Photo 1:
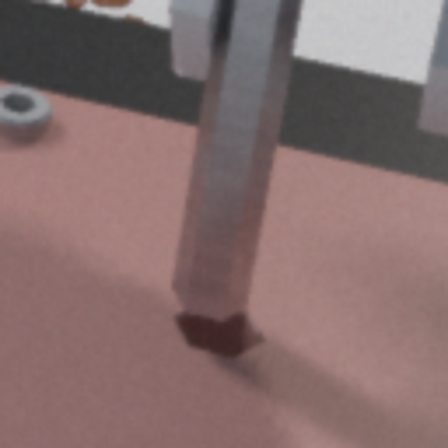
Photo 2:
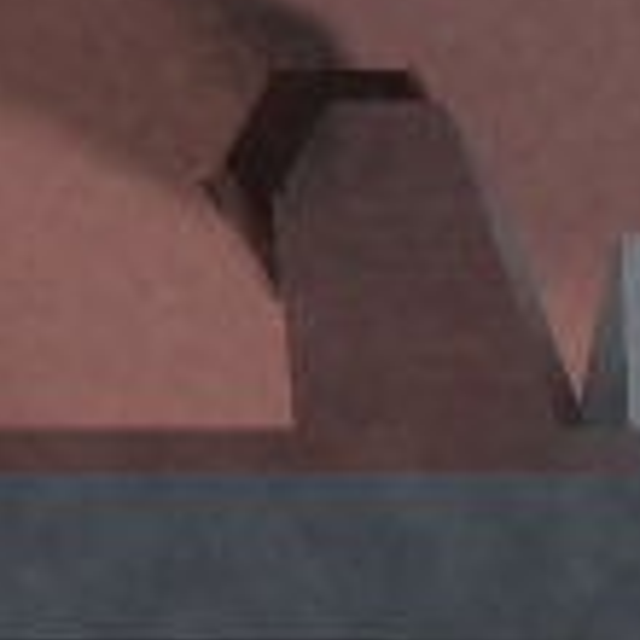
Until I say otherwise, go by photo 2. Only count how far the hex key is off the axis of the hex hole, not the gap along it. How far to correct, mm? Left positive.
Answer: 1.2 mm
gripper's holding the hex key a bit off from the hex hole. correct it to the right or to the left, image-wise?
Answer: to the left
